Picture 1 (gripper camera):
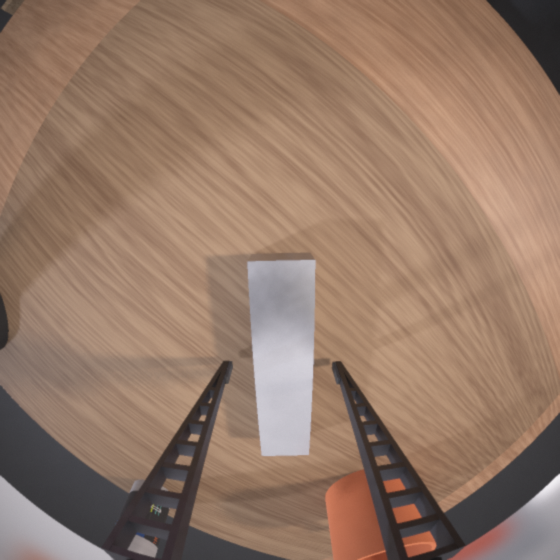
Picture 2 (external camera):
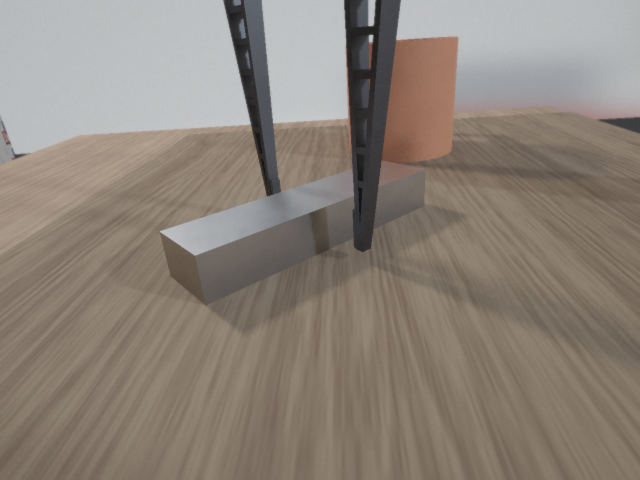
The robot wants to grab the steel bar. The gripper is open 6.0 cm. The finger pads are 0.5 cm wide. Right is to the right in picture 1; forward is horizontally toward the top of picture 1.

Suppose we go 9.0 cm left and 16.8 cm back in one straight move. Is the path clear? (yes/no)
no
